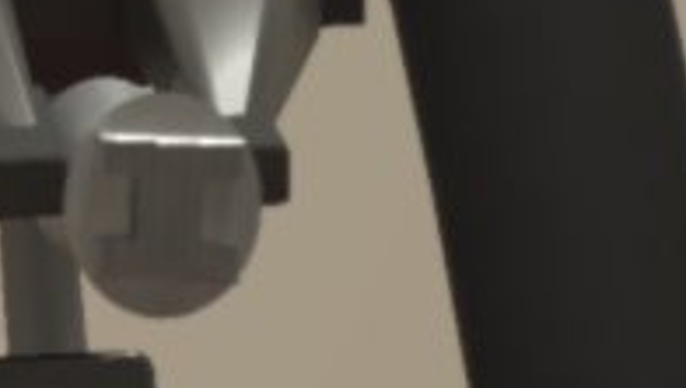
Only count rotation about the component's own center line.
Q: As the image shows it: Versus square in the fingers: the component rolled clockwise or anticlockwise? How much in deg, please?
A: clockwise, 5.4°
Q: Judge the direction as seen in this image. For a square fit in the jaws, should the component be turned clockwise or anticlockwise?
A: anticlockwise
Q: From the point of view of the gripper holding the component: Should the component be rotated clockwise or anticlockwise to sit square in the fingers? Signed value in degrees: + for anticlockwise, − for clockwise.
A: -5.4
